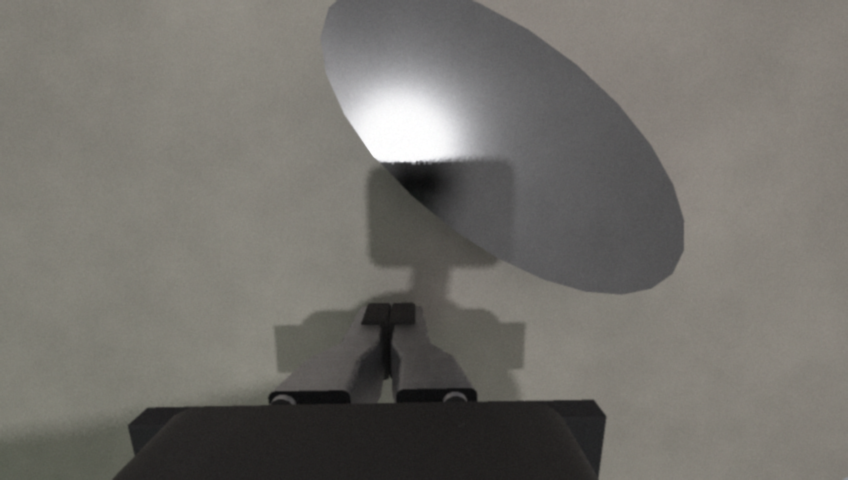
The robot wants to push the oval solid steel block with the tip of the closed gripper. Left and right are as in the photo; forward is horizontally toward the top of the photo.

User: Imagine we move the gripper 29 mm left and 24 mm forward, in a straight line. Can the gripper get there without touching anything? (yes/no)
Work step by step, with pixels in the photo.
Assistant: Path of the gripper's tip: [392, 329] to [309, 266]
Height above the table: 7 mm to 7 mm
Nothing is in the way.
Answer: yes
